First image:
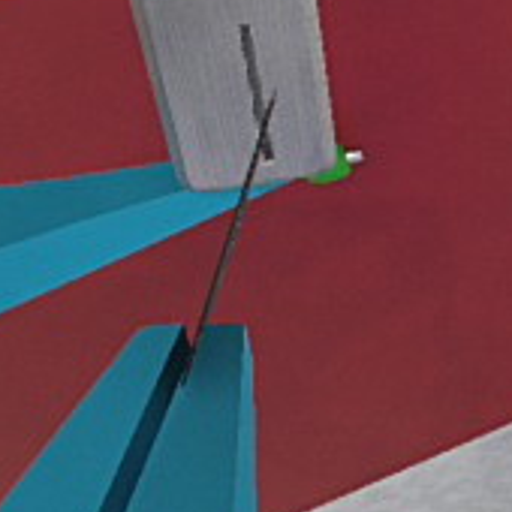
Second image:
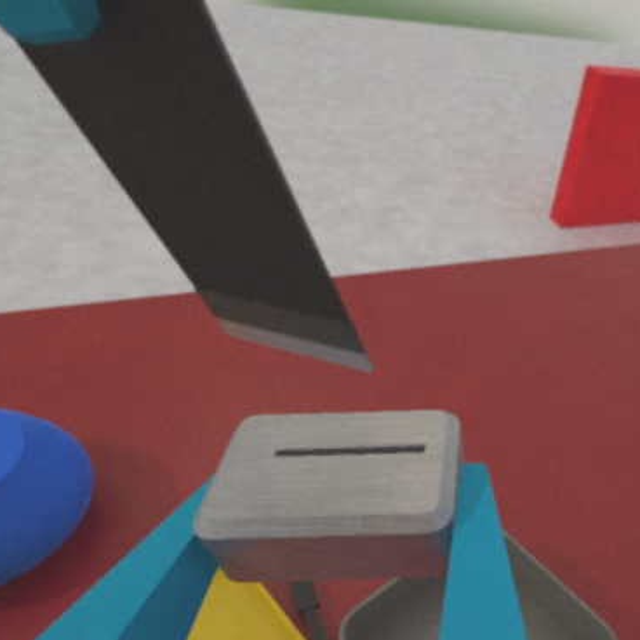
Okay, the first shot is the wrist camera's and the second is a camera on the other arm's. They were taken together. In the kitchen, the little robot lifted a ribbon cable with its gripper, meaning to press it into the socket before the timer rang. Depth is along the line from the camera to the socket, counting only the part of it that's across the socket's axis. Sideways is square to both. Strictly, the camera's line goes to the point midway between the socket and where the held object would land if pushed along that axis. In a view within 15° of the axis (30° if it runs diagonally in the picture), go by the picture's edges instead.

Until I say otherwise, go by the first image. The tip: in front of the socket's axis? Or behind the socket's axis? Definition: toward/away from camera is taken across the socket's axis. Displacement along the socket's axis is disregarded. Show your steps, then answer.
The first image: tip at [255, 160], socket at [257, 97]
The second image: tip at [298, 351], socket at [349, 450]
Let g be the gap along the axis, d the offset away from the first image's camera, and s the offset to the right in the first image
s ≈ -1.2 mm
In the first image it looks 9.5 mm out along the axis: 0.5 g + 0.87 d + 0.01 s = 9.5
In the second image it looks 16.7 mm out along the axis: 0.72 g - 0.32 d + 0.62 s = 16.7
Solving: g = 23.2 mm, d = -2.4 mm
Answer: in front
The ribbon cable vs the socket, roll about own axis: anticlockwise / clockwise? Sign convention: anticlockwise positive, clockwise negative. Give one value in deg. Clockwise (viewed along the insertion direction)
-22
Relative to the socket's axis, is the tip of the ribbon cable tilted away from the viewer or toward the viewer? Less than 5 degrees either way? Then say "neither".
neither
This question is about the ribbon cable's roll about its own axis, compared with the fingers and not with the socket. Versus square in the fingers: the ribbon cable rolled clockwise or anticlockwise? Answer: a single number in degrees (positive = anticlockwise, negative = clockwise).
-22
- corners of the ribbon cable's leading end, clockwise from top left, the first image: [273, 89], [278, 90], [239, 224], [235, 223]
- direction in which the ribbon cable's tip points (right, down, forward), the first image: [-0.01, -0.59, 0.81]
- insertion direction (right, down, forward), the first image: [-0.22, -0.62, 0.75]
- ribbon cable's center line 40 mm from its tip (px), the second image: [130, 72]
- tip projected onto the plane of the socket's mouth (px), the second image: [335, 454]
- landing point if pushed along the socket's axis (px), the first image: [248, 86]
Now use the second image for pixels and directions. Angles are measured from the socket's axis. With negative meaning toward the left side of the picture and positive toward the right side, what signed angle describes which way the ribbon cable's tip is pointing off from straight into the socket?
+8°
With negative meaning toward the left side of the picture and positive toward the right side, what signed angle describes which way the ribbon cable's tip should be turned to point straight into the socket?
-8°
